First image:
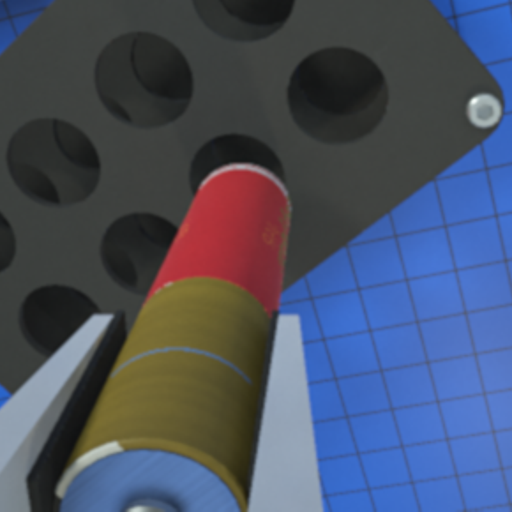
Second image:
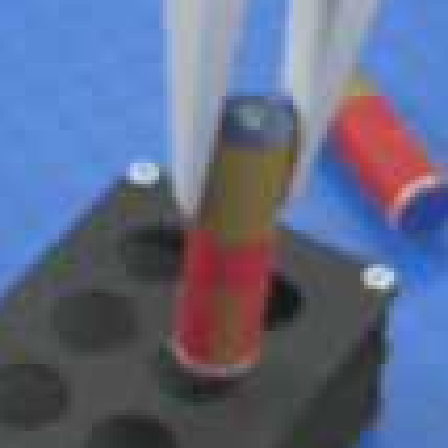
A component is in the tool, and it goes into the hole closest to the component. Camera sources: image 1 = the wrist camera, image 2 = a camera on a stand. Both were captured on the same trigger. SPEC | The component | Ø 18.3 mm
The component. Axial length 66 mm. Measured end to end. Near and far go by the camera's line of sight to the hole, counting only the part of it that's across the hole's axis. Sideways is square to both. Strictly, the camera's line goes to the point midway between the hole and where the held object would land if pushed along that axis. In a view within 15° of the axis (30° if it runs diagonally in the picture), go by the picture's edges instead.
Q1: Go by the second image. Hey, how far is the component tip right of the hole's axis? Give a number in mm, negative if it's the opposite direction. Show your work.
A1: Tip at (215, 348), hole at (198, 370)
Gap along the axis ≈ 8.2 mm
Pushed straight in, it lands at (213, 374)
Its miss has a component of 15.3 px right
Scale that way ≈ 4.53 px/mm
Offset = 15.3 / 4.53 = 3.4 mm
So: 3.4
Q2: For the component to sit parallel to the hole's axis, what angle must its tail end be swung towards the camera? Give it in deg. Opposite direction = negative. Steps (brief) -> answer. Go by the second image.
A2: If it were straight, the component would be seen about 45° from end-on
It's seen about 47° from end-on
Its tail end leans 47 - 45 = 2° away from the camera, so its tip points towards the camera
So: 2
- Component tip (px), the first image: (243, 207)
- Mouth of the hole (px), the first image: (237, 179)
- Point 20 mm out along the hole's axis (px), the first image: (214, 225)
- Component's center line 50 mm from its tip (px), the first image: (187, 401)
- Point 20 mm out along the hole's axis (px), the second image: (202, 304)
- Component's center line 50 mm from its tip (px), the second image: (242, 173)
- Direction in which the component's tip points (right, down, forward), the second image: [-0.16, 0.83, 0.54]
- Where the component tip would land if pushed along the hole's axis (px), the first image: (250, 190)
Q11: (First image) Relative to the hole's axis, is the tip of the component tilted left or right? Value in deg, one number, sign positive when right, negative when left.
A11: -3
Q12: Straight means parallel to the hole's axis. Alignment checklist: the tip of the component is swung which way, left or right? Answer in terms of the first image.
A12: left
